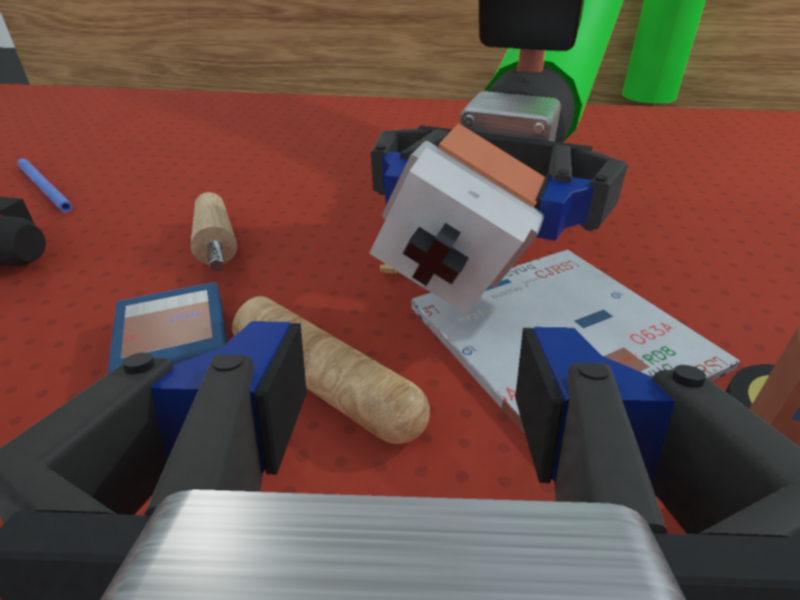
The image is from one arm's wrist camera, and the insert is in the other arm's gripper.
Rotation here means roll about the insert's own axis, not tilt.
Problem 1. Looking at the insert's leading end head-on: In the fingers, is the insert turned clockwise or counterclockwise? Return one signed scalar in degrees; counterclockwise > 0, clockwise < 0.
-25

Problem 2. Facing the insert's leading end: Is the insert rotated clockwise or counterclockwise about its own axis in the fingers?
Clockwise
